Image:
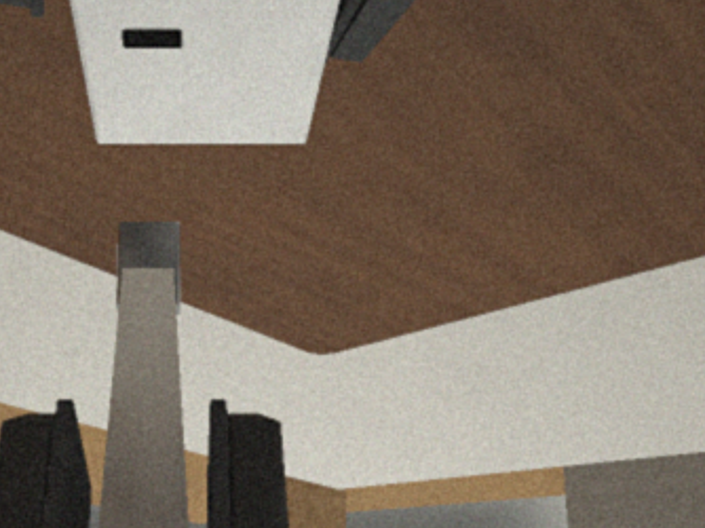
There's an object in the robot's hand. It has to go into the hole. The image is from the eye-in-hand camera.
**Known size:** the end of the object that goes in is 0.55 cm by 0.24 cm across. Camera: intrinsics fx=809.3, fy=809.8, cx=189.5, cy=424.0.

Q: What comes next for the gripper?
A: It's lined up and straight, so guide it straight in.
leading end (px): (149, 227)
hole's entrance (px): (152, 39)
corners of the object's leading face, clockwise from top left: (117, 221), (180, 221), (180, 234), (120, 234)
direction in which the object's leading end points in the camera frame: [0.00, -0.97, 0.25]
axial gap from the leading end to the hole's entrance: 19.7 mm
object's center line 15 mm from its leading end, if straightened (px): (147, 389)
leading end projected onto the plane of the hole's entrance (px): (152, 39)
